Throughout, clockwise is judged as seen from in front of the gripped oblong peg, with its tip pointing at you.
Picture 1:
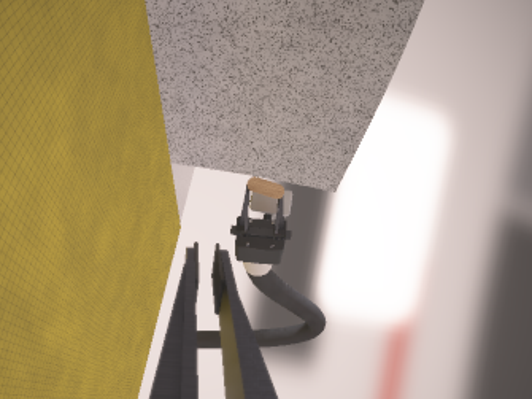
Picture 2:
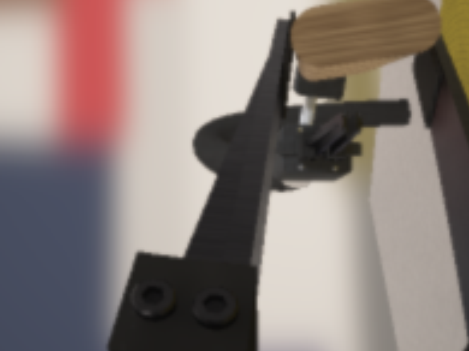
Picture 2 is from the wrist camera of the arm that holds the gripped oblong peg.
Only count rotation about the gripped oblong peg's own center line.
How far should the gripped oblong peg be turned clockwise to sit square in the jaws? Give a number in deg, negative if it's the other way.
-12.7

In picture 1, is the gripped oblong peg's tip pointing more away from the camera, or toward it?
Toward

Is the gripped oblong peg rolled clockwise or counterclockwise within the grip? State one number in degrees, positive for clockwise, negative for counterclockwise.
12.7
